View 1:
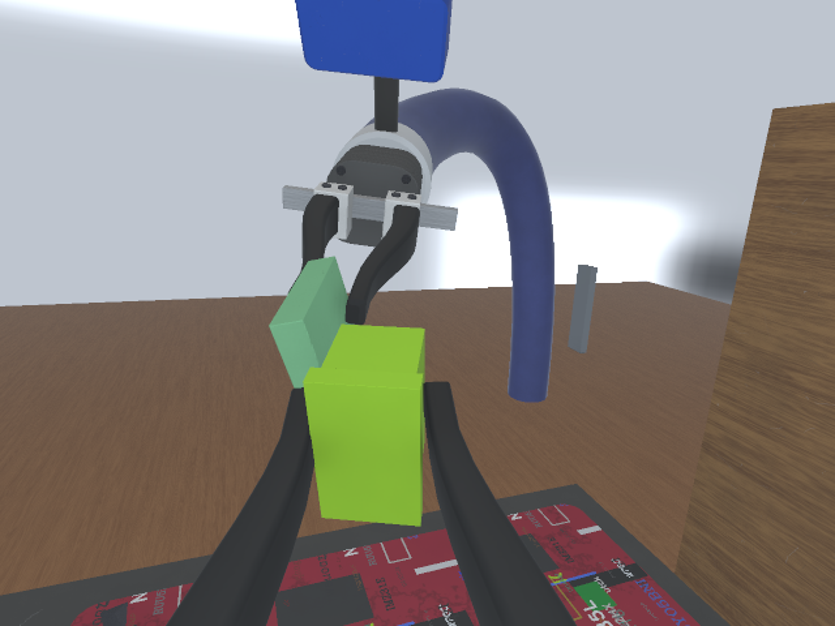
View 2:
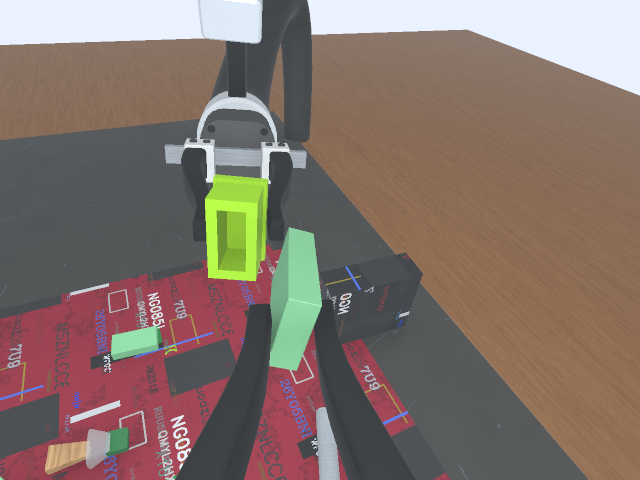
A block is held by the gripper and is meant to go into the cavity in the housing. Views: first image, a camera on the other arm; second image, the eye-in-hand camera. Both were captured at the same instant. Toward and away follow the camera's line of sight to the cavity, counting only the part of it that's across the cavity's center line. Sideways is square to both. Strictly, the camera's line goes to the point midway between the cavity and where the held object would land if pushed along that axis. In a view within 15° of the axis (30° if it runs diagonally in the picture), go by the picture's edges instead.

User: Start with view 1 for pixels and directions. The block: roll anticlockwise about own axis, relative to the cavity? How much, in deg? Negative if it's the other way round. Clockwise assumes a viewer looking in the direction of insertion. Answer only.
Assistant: -12.2

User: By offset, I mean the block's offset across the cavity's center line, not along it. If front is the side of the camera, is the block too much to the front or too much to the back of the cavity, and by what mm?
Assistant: Too much to the back, 9.6 mm.

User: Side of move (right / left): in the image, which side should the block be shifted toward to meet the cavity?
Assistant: Right

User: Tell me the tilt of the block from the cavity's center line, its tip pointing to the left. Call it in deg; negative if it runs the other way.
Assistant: -2.9

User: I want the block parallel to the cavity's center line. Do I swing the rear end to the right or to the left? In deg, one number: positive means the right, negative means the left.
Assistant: 2.9

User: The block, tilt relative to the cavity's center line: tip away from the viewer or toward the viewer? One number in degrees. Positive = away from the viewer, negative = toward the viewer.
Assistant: -1.4

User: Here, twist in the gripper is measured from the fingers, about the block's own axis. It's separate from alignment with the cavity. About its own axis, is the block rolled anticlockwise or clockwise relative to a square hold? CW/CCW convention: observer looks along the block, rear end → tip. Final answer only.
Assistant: Clockwise
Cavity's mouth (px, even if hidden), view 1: (385, 387)
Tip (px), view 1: (300, 362)
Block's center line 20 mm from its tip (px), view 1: (316, 326)
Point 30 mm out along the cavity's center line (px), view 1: (400, 328)
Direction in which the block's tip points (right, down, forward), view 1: [-0.05, 0.48, -0.88]
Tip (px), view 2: (292, 258)
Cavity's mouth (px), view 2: (231, 242)
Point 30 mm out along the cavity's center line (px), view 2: (215, 283)
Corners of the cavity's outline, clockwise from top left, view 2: (216, 210), (246, 212), (245, 271), (218, 269)
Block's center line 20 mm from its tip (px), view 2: (292, 287)
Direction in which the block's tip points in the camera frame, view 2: [-0.07, -0.46, 0.88]
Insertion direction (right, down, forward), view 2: [-0.01, -0.46, 0.89]
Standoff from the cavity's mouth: 8.9 mm
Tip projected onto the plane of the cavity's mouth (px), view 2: (293, 247)
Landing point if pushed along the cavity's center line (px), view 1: (290, 382)
